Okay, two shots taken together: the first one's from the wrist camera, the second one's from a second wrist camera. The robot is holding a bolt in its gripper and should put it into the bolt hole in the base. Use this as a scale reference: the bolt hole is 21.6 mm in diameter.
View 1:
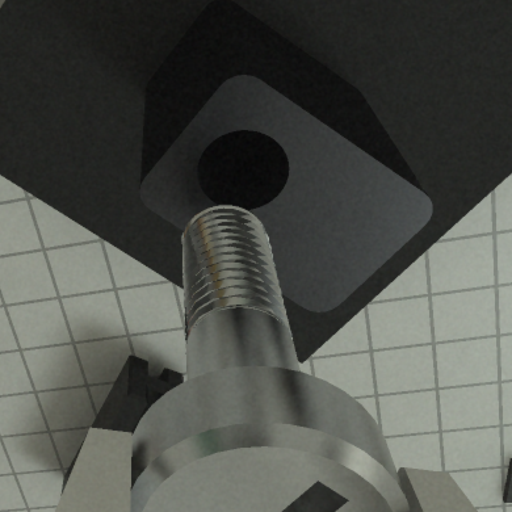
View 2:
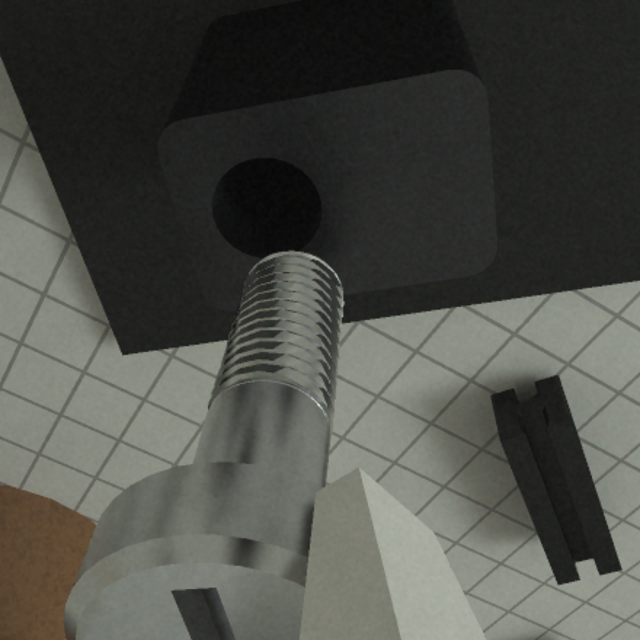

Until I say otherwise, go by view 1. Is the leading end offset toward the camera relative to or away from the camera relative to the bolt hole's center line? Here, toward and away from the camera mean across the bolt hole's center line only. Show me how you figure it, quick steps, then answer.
View 1: leading end at (224, 240), bolt hole at (242, 171)
View 2: leading end at (294, 293), bolt hole at (266, 210)
Let g be the gap along the axis, d the offset away from view 1's camera, and s the offset to the right in view 1
s ≈ -6.9 mm
In view 1 it looks 14.9 mm out along the axis: 0.46 g + 0.89 d + 0.04 s = 14.9
In view 2 it looks 7.7 mm across the axis (right is positive): 0.93 d + 0.38 s = 7.7
Solving: g = 11.5 mm, d = 11.1 mm
Final answer: Away

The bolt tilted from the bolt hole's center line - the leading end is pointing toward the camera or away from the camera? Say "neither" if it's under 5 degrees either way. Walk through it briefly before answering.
If it were straight, the bolt would be seen about 32° from end-on
It's seen about 29° from end-on
Its rear end leans 32 - 29 = 3° toward the camera, so its leading end points away from the camera
Final answer: neither
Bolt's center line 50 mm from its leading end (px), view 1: (243, 379)
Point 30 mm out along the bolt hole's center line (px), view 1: (256, 237)
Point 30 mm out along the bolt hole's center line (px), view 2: (253, 291)
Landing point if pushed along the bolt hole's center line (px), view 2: (296, 263)
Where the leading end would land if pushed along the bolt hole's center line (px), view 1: (221, 215)

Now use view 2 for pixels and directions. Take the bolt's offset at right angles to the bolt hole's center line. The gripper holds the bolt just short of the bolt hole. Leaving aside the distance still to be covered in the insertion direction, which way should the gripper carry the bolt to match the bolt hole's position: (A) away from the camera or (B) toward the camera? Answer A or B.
B

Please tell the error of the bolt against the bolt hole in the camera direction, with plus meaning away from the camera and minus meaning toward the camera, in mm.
+10.9 mm
